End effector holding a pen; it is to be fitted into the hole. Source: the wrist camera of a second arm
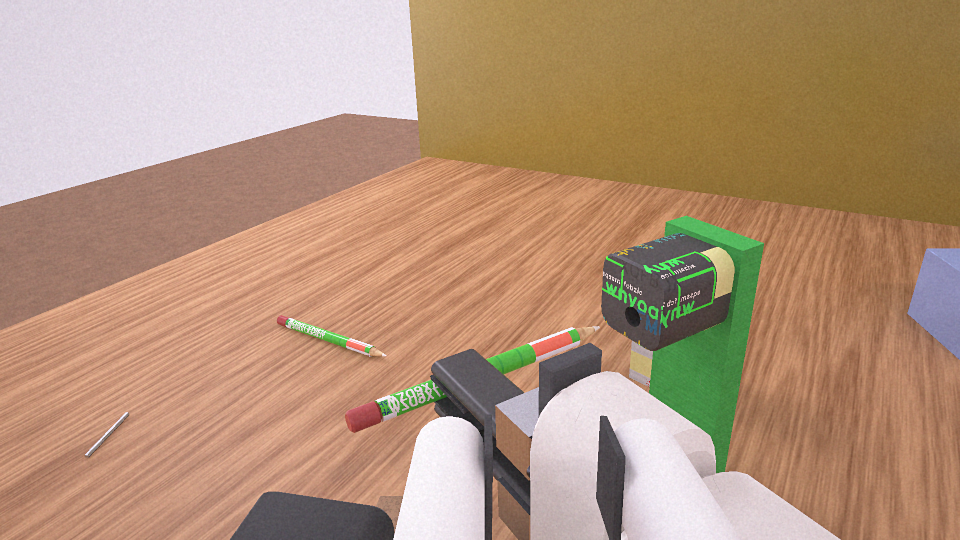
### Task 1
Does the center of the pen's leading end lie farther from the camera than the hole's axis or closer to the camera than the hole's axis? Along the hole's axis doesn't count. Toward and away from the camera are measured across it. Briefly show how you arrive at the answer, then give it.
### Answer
Leading end at [599, 327], hole at [632, 316]
Gap along the axis ≈ 20.8 mm
Pushed straight in, it lands at [633, 314]
Its miss has a component of 2.1 px closer to the camera
Scale that way ≈ 1.39 px/mm
Offset = 2.1 / 1.39 = 1.5 mm
Answer: closer

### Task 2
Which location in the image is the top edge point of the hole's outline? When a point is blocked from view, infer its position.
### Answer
[628, 306]

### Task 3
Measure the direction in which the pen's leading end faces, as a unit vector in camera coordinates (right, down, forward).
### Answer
[0.85, -0.25, 0.46]

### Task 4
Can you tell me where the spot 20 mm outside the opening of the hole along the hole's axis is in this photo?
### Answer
[599, 329]

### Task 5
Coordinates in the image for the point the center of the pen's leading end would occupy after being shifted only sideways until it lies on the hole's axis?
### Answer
[598, 329]
